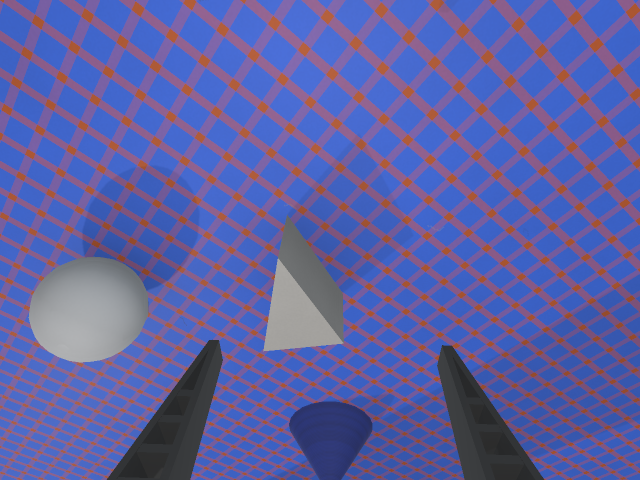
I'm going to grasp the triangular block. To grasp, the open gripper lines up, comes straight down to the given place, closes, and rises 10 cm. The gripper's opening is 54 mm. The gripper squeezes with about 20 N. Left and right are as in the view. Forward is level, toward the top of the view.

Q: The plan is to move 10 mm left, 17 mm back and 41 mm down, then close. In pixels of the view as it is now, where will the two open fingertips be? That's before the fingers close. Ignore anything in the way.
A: [227, 293] and [378, 296]

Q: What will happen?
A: It's held firmly, and lifts cleanly.

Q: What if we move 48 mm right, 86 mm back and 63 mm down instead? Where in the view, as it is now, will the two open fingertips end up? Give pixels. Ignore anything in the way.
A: [370, 374] and [480, 377]

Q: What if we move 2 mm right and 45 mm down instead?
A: [259, 249] and [416, 252]

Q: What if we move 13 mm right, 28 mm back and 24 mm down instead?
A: [287, 353] and [448, 357]

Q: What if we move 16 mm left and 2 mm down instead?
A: [158, 342] and [371, 347]

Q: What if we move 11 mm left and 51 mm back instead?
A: [207, 459] and [376, 465]

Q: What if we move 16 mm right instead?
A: [286, 351] and [506, 357]

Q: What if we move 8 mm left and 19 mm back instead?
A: [203, 397] and [399, 403]
